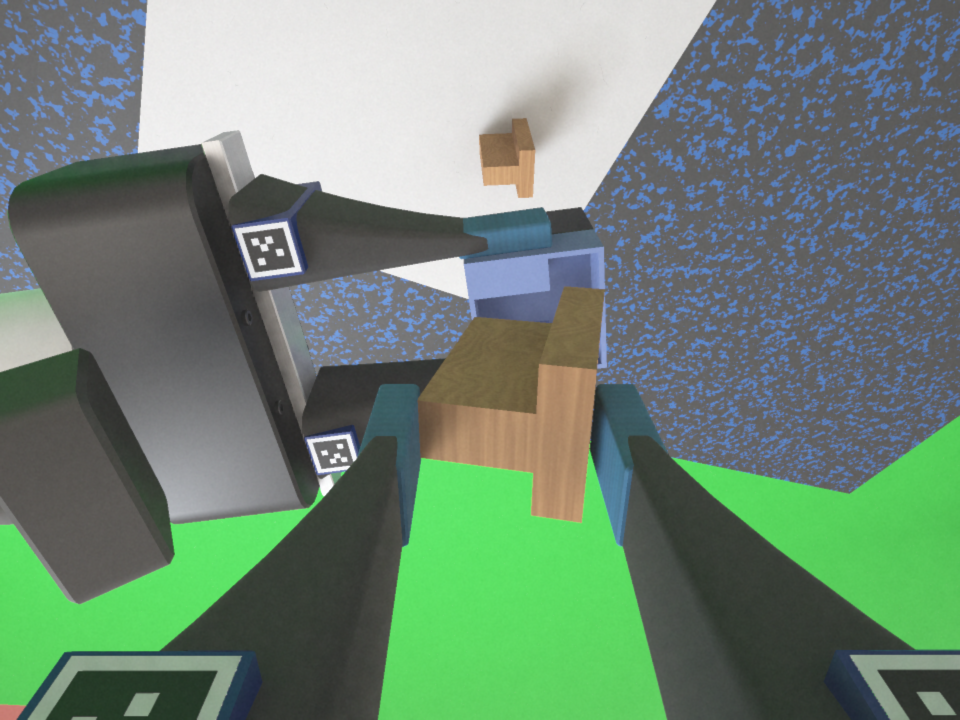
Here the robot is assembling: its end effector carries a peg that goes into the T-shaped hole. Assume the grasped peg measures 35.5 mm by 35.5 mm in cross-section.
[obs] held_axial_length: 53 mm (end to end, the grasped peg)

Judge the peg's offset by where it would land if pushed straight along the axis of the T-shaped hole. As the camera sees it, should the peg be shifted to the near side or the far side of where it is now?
the far side

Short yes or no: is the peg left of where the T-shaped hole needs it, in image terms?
Yes

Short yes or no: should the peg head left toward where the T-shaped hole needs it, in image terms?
No

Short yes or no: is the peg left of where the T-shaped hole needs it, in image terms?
Yes

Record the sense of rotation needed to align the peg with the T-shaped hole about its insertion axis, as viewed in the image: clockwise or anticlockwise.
anticlockwise

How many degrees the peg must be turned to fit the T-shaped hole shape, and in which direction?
7° counterclockwise

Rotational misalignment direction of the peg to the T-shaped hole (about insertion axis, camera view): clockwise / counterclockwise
clockwise

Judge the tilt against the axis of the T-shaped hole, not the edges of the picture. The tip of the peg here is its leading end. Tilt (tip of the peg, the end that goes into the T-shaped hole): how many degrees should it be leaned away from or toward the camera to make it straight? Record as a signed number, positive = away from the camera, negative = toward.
-9°

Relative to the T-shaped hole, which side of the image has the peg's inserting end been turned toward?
Right
